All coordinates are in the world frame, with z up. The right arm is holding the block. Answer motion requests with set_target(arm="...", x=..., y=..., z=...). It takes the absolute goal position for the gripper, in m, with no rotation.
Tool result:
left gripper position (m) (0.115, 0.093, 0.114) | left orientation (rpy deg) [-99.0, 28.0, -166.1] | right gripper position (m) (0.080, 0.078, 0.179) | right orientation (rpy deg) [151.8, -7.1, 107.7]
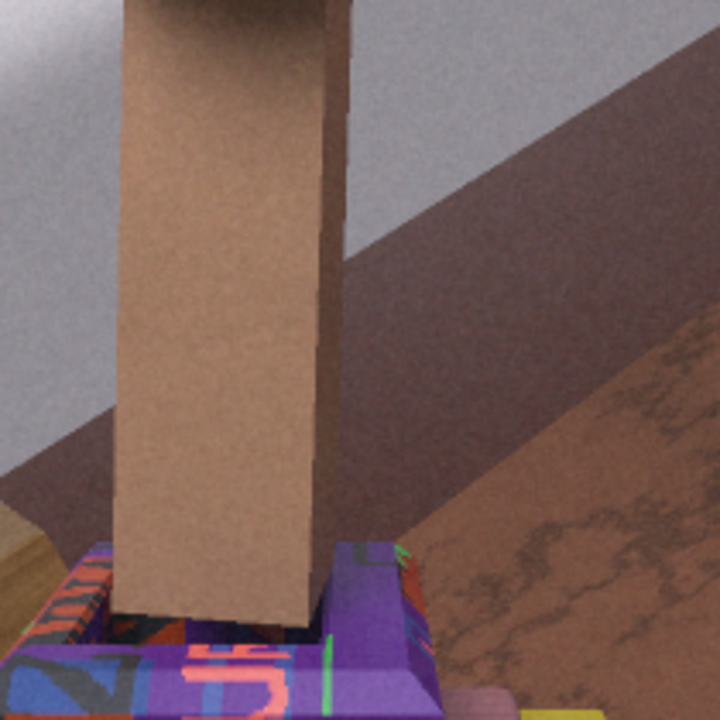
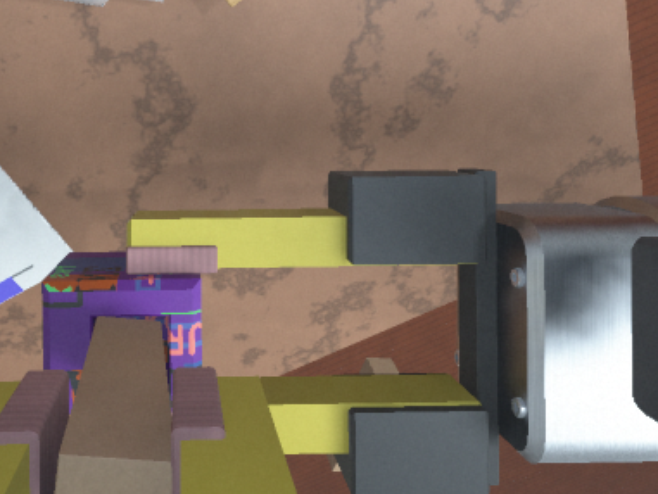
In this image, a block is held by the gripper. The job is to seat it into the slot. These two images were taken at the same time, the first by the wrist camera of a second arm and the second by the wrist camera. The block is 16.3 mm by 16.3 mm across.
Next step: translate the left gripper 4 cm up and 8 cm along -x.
set_target(arm="left", x=0.035, y=0.093, z=0.154)
